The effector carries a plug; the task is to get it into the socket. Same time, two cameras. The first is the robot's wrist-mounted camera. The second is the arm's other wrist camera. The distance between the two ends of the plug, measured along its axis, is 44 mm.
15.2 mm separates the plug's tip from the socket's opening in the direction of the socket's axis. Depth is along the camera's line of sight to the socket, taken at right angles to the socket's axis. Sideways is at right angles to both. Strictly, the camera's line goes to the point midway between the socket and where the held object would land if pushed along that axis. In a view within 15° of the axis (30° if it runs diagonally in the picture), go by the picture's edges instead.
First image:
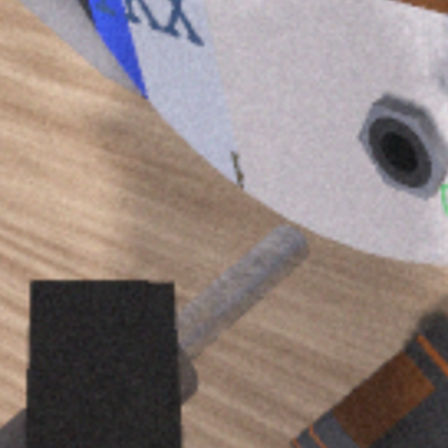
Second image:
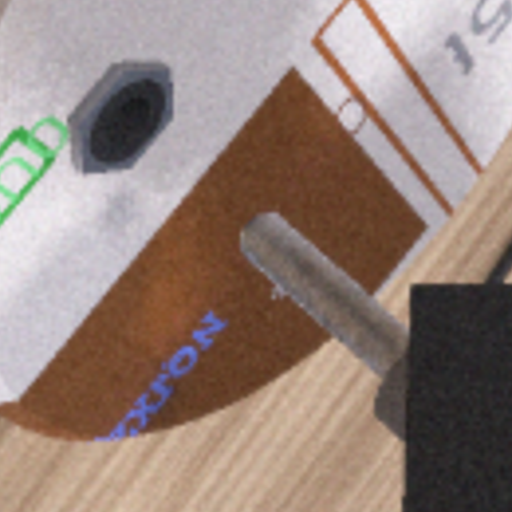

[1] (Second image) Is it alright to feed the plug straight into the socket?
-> No. Tilt the plug's rear end 3° toward the top of the picture, pivoting on its tip. Move the plug 0.7 mm toward the top of the picture. Then slide it straight in.
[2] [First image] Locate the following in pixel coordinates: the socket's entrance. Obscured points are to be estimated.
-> [399, 152]
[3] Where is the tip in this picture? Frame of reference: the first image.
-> [295, 239]
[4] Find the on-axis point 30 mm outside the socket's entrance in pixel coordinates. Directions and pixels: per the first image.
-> [172, 321]
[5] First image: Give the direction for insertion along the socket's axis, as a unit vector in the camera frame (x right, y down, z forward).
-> [0.74, -0.51, 0.43]
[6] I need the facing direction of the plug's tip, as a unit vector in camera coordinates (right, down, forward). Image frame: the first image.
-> [0.70, -0.55, 0.45]
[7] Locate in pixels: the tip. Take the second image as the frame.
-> [254, 229]
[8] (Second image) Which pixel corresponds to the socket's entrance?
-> [127, 121]
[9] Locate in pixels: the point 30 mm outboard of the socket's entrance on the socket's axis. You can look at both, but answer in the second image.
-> [404, 333]
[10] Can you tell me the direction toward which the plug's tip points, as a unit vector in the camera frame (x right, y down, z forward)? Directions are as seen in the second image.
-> [-0.71, -0.57, 0.42]
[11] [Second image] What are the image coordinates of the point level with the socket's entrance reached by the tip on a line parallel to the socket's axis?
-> [120, 126]
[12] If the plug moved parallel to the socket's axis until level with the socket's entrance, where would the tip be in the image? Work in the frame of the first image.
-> [405, 157]
